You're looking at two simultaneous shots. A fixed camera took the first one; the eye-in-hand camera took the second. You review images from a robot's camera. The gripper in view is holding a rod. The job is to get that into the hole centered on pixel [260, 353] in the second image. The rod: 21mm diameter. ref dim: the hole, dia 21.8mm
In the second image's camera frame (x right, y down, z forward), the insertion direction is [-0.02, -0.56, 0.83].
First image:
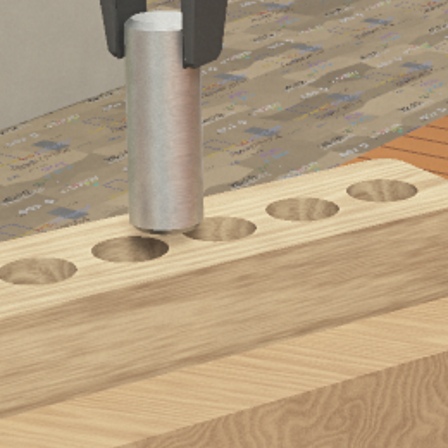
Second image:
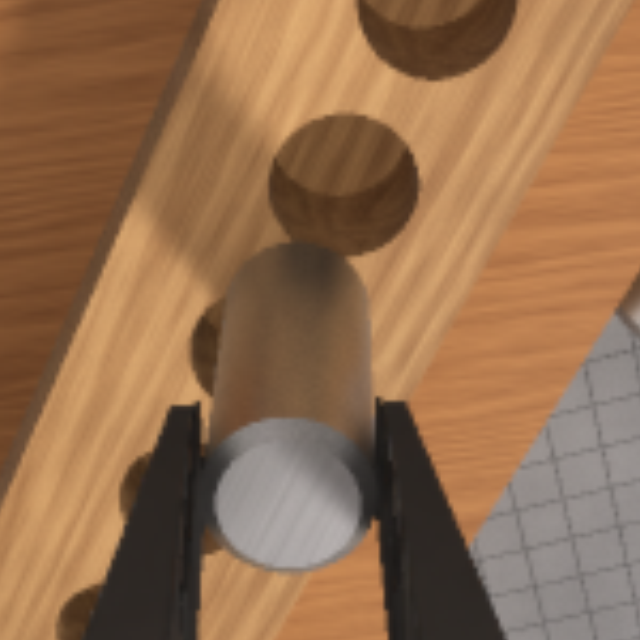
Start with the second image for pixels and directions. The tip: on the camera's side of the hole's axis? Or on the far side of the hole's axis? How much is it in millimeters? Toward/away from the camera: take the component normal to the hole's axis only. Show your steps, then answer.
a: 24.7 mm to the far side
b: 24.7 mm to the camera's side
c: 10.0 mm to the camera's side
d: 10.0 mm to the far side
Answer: The second image: tip at [297, 305], hole at [260, 353]
The first image: tip at [166, 226], hole at [130, 249]
Let g be the gap along the axis, d the offset away from the second image's camera, and s the offset to the right in the second image
s ≈ 5.5 mm
In the second image it looks -7.0 mm out along the axis: 0.45 g + 0.89 d - 0.02 s = -7.0
In the first image it looks 6.0 mm out along the axis: 0.94 g - 0.28 d - 0.2 s = 6.0
Solving: g = 4.6 mm, d = -10.0 mm
Answer: c
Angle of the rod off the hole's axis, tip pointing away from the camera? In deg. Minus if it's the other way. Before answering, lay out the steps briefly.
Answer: If it were straight, the rod would be seen about 25° from end-on
It's seen about 23° from end-on
Its rear end leans 25 - 23 = 2° towards the camera, so its tip points away from the camera
Answer: 2
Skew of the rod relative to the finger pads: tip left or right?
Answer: right
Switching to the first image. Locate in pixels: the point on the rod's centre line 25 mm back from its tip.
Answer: [164, 139]
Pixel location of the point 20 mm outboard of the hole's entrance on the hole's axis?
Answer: [128, 181]
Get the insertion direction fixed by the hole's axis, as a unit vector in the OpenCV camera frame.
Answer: [0.00, 0.98, 0.22]
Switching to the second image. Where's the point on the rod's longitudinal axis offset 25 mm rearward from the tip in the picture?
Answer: [294, 377]
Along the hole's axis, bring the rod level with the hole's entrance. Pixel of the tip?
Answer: [297, 291]
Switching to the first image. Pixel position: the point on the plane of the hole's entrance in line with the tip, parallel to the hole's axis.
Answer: [167, 241]
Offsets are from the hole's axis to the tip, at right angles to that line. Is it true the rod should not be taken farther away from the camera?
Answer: Yes
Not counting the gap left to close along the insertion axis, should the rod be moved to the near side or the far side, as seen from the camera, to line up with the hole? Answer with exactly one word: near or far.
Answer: near
